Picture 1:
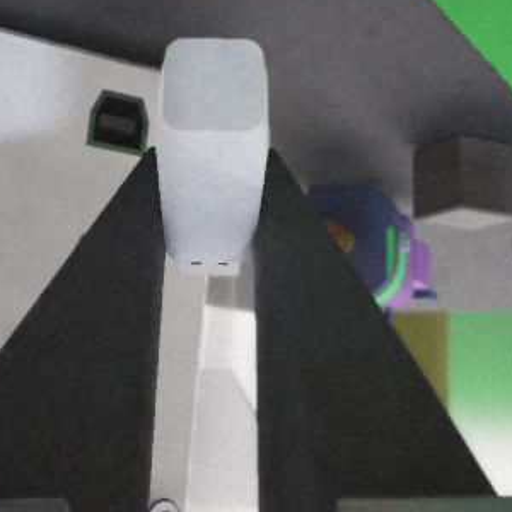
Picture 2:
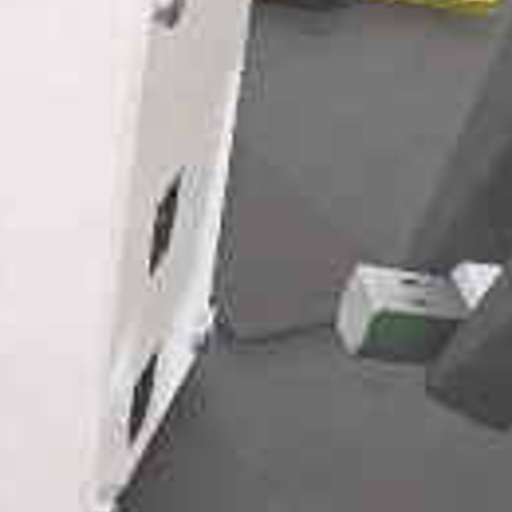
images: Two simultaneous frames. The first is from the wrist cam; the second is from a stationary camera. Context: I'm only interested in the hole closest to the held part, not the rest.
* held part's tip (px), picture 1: [209, 250]
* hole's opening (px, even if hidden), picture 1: [100, 268]
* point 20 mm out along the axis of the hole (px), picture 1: [159, 257]
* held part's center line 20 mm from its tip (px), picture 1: [211, 194]
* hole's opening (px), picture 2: [164, 225]
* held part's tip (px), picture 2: [354, 313]
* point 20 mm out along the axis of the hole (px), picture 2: [340, 267]
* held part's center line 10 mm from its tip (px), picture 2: [438, 324]
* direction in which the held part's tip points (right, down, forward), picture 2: [-0.95, -0.14, -0.27]
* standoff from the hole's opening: 23.2 mm
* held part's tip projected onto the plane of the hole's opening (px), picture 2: [147, 262]
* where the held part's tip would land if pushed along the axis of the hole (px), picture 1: [137, 263]

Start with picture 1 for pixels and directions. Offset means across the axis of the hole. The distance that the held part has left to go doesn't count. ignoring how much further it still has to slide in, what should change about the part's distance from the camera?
make it closer

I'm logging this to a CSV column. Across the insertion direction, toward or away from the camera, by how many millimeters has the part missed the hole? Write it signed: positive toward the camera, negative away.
-6.3

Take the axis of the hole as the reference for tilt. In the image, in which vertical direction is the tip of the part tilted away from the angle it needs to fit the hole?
Down

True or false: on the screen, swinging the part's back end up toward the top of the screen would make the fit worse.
True

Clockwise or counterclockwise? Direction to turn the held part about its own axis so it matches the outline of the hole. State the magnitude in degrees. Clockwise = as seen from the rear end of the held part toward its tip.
1° clockwise

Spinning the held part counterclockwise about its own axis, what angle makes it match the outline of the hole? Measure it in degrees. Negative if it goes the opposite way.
-1

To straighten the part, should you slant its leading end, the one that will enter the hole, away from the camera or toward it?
toward

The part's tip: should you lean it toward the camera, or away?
toward

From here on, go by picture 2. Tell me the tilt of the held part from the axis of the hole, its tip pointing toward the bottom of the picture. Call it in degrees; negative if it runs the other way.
+5

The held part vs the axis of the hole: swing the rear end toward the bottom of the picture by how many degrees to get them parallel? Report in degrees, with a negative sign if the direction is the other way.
+5
